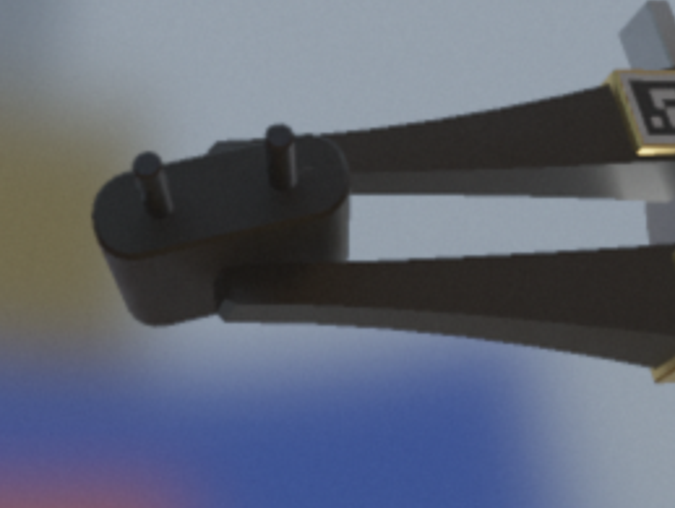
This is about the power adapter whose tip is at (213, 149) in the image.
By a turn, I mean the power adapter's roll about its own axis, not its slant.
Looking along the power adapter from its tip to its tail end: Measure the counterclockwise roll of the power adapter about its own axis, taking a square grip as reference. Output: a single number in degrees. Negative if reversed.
+4
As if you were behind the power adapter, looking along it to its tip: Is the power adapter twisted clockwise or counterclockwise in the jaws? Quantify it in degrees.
clockwise, 4 degrees
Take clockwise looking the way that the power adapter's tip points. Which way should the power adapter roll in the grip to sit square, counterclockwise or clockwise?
counterclockwise
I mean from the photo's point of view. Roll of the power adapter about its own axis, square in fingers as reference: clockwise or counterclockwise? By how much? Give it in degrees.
counterclockwise, 4 degrees
